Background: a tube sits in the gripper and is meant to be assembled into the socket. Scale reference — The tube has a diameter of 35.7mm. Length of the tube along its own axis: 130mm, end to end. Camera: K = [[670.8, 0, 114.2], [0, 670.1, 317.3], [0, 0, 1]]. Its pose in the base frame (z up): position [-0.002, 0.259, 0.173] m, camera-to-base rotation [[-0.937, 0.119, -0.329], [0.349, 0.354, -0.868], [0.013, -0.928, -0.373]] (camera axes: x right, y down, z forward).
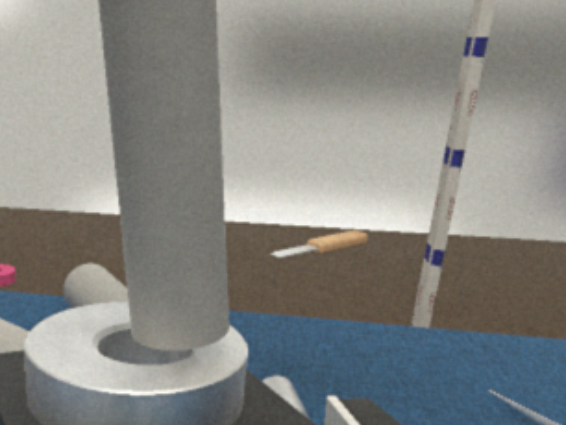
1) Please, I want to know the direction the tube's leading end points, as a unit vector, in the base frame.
[-0.11, 0.03, -0.99]

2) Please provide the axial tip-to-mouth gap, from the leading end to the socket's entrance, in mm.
7.3

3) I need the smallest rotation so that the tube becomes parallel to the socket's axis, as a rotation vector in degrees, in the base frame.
[-2, -6, 0]

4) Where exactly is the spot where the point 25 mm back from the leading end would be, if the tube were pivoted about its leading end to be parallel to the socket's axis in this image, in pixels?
(183, 264)

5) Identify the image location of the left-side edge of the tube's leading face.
(131, 332)

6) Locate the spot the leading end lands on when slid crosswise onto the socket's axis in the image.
(145, 324)

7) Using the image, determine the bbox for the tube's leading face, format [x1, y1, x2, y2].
[131, 310, 228, 350]

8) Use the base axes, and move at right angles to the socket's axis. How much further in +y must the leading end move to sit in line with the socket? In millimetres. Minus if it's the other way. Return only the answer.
-8.4

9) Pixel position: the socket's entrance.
(145, 342)

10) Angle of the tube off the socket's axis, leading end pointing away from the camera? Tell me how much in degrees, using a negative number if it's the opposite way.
1

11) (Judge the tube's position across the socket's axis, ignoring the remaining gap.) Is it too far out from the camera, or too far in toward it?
Too far in toward the camera, 3.3 mm.

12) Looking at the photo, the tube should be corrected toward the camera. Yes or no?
No

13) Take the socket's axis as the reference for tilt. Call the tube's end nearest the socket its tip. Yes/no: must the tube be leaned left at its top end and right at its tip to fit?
no

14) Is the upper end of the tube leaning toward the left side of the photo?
Yes

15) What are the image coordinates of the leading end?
(179, 329)

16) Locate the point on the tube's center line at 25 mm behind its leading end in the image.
(175, 264)

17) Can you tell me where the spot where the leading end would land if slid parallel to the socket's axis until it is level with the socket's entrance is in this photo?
(179, 347)
